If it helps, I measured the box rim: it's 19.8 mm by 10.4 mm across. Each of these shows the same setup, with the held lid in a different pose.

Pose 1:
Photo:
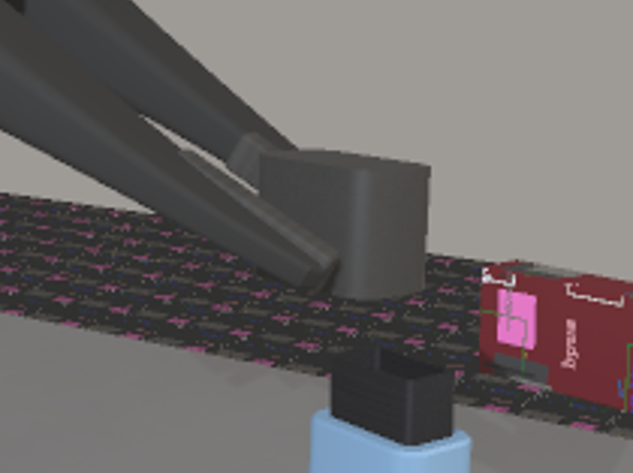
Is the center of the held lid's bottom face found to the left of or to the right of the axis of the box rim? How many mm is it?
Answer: Left, 9.2 mm
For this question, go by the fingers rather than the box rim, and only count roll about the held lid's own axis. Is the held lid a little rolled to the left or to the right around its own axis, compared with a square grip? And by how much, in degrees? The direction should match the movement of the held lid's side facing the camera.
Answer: Left, 25 degrees
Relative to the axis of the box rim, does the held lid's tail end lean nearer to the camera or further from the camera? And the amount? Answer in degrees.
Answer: Further, 1 degree
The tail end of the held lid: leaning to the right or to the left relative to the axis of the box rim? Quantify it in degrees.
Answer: Right, 1 degree
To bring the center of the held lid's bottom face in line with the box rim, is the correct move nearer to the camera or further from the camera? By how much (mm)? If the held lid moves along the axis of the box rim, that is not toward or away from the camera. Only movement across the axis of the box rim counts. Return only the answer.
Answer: Further, 3.5 mm
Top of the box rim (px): (392, 362)
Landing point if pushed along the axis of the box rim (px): (334, 366)
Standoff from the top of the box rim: 13.3 mm

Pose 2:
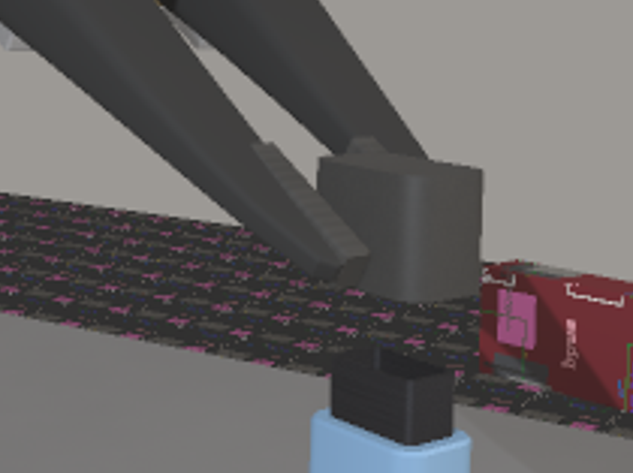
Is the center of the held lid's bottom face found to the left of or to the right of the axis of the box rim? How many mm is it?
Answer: 0.0 mm
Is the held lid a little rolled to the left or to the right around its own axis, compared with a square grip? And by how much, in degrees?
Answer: 0 degrees
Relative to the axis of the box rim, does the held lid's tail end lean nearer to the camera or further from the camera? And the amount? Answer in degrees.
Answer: 0 degrees
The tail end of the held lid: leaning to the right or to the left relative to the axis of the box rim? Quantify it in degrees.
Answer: 0 degrees
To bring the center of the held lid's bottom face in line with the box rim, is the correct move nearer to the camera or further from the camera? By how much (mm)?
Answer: 0.0 mm
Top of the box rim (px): (392, 362)
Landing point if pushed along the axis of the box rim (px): (392, 362)
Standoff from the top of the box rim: 12.6 mm

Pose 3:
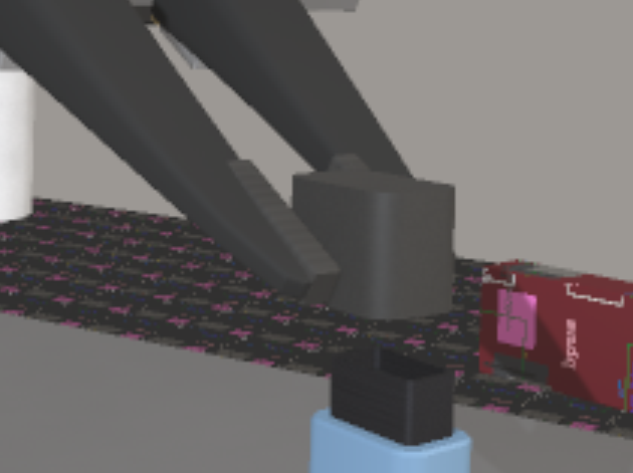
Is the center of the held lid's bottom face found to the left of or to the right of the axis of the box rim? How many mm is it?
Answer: Left, 4.1 mm
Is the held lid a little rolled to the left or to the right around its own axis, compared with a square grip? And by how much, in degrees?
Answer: 0 degrees
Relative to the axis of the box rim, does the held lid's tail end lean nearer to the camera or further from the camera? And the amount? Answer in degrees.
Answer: Further, 1 degree
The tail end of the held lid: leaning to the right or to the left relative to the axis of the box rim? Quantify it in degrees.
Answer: 0 degrees
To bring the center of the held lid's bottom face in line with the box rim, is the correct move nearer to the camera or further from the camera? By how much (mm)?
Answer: Further, 1.0 mm
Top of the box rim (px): (392, 362)
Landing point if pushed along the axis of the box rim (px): (366, 363)
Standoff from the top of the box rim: 9.8 mm

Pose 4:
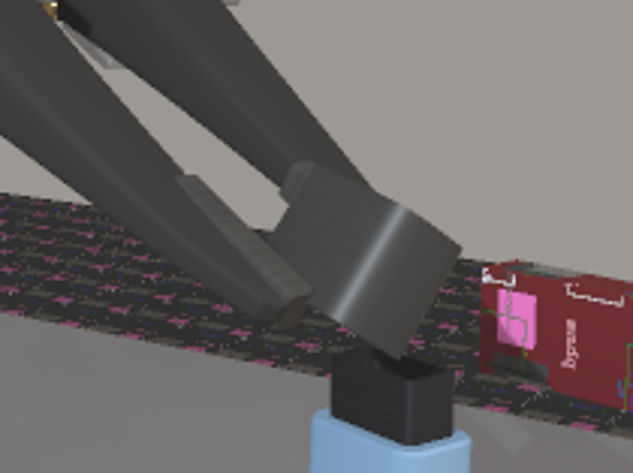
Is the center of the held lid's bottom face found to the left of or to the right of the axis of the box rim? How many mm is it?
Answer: Left, 11.2 mm
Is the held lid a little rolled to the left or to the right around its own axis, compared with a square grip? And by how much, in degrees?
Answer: Left, 15 degrees
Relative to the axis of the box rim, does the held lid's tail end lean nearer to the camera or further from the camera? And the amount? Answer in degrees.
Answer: Further, 14 degrees
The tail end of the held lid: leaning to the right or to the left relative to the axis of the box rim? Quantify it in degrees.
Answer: Right, 29 degrees
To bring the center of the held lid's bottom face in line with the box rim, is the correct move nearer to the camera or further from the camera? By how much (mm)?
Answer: Further, 10.2 mm
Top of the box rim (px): (392, 362)
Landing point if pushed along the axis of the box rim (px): (320, 377)
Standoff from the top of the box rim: 9.7 mm

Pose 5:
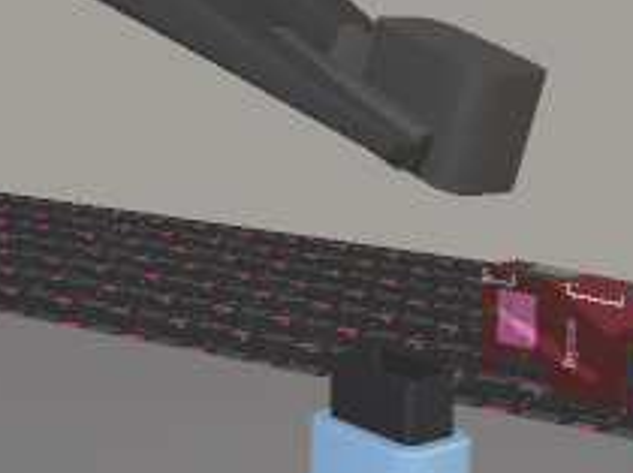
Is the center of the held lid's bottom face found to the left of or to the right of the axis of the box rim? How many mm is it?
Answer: Right, 4.6 mm
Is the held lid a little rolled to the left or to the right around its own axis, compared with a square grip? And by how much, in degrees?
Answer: Left, 21 degrees
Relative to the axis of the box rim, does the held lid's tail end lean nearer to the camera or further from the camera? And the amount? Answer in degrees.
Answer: Nearer, 11 degrees
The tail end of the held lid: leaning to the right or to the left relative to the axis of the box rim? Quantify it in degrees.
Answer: Right, 13 degrees
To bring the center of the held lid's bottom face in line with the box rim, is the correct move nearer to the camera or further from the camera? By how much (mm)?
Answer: Further, 4.4 mm
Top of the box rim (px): (392, 362)
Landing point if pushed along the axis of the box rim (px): (421, 371)
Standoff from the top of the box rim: 33.2 mm

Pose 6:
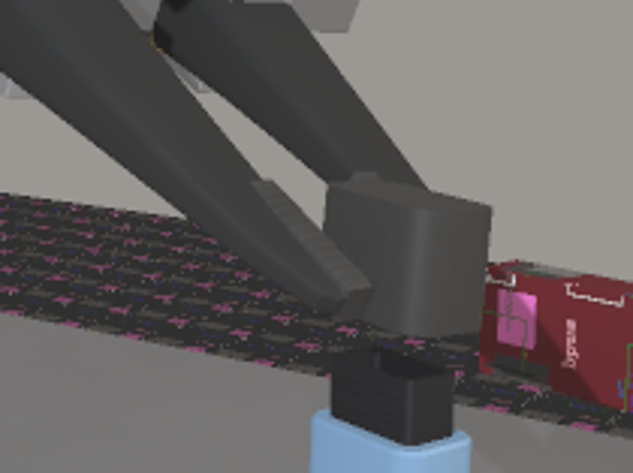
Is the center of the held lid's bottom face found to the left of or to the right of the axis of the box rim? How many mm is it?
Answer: Right, 0.4 mm
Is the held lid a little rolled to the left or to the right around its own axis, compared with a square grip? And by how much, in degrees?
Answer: 0 degrees
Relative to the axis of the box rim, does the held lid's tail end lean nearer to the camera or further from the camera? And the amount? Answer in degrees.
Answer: 0 degrees
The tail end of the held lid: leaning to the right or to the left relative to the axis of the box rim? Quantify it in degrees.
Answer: Right, 4 degrees
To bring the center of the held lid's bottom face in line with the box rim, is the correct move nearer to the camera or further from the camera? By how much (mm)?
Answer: Further, 0.1 mm
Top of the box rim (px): (392, 362)
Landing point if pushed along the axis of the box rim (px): (394, 363)
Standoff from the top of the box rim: 7.6 mm
